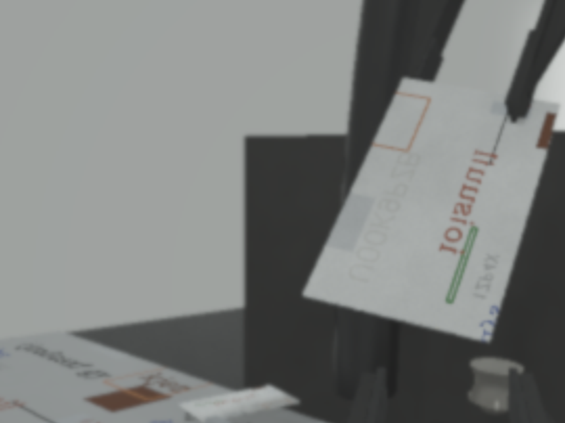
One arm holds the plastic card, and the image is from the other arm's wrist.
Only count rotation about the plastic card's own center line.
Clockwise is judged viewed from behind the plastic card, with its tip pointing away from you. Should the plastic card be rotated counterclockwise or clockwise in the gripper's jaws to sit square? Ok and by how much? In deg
Clockwise, 15 deg
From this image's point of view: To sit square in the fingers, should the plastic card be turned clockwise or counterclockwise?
Counterclockwise
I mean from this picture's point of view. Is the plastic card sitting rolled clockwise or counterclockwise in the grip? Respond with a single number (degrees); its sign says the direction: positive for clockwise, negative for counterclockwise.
15
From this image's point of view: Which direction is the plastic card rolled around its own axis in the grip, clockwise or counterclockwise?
Clockwise
